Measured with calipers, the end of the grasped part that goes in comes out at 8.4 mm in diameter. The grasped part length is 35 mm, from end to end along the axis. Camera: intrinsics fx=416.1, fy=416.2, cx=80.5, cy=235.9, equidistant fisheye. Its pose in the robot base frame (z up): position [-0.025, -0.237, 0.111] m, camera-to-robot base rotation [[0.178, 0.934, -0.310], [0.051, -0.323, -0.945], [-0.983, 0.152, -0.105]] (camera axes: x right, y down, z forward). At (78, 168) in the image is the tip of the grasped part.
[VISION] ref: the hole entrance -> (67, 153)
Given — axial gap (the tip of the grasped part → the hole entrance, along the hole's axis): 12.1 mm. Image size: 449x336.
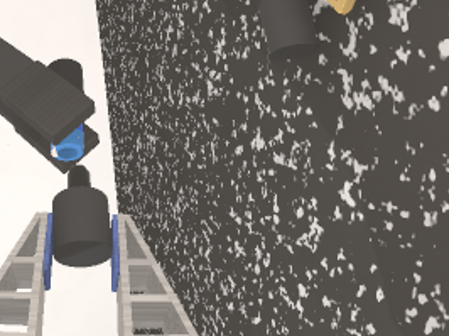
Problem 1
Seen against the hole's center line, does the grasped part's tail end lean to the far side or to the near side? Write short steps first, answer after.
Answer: If it were straight, the grasped part would be seen about 62° from end-on
It's seen about 51° from end-on
Its tail end leans 62 - 51 = 11° to the near side, so its tip points to the far side
Answer: near side
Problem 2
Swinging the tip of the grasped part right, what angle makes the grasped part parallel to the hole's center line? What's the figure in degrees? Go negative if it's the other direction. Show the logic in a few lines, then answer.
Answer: Tip at (78, 168)
30 mm back along its center line: (82, 240)
If it were straight, that would be at (82, 246)
The difference has a component of 0.0 px right
At about 2.97 px/mm, that's 0.0 / 2.97 = 0.0 mm
Its tail end leans asin(0.0 / 30) = 0° that way
Answer: 0
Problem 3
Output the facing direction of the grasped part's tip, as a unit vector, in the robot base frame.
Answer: [-0.97, -0.18, -0.14]
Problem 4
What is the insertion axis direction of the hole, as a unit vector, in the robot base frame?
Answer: [-0.99, 0.00, -0.13]
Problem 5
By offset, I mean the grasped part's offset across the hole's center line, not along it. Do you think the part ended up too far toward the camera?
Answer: Yes
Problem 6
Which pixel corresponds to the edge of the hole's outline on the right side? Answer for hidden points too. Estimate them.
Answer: (78, 152)
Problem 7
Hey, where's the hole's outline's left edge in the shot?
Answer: (57, 153)
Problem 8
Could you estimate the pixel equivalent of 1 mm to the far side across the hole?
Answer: 1.2
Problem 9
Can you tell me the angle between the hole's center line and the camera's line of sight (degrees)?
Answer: 60°
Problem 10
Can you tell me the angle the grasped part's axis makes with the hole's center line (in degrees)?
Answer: 11°
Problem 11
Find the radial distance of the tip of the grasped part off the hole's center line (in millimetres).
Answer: 9.6 mm
